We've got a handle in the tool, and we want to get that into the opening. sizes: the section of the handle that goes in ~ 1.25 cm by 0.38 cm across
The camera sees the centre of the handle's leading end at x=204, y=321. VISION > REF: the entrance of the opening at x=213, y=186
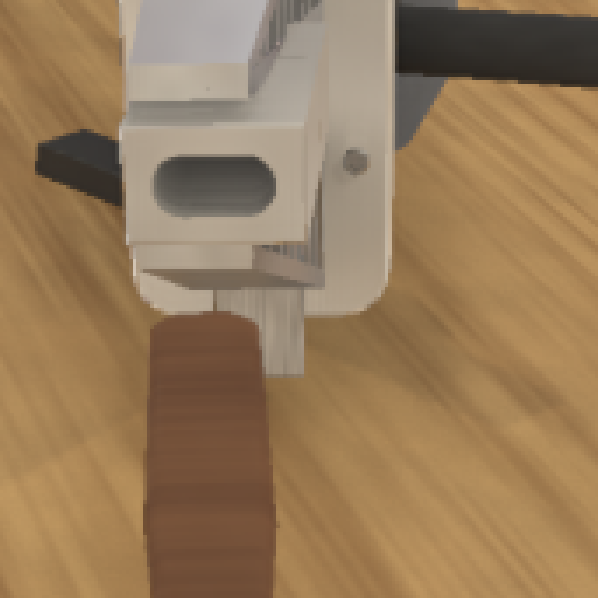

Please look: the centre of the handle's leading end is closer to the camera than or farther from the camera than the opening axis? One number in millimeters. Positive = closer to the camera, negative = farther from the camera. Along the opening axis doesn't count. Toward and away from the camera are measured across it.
1.7
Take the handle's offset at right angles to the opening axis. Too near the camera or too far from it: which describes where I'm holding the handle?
Too near the camera.
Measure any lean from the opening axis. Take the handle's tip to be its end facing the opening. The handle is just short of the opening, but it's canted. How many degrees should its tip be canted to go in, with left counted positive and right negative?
-6.6°
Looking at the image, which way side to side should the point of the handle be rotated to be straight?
Right
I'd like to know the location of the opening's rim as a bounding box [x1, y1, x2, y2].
[151, 154, 276, 217]
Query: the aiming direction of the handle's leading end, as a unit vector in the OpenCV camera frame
[0.00, -0.53, 0.85]
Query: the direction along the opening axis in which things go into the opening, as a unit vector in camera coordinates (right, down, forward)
[0.11, -0.51, 0.85]
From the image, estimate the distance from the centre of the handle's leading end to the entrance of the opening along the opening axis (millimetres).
52.8
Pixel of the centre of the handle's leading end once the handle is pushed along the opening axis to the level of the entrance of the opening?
x=244, y=183
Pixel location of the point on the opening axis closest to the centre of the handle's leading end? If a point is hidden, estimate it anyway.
x=167, y=324
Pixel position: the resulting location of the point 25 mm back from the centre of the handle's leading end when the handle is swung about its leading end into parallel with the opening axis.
x=179, y=407
